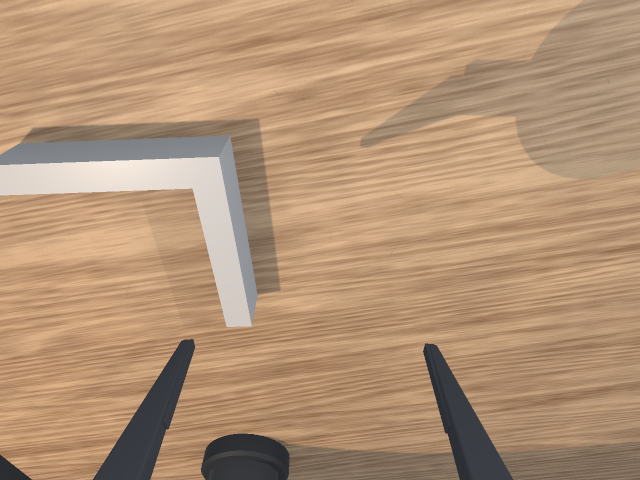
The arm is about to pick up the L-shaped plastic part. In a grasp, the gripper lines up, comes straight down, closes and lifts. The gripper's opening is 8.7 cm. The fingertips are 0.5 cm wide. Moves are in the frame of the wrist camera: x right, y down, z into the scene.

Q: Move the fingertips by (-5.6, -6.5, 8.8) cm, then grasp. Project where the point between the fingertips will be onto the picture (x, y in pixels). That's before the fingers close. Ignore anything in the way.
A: (220, 198)

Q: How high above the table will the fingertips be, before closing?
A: 0.7 cm

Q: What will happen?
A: It's held firmly, and lifts cleanly.

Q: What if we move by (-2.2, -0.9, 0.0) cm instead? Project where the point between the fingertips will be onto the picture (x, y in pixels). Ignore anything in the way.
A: (253, 320)

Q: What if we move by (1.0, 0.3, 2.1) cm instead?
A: (335, 340)
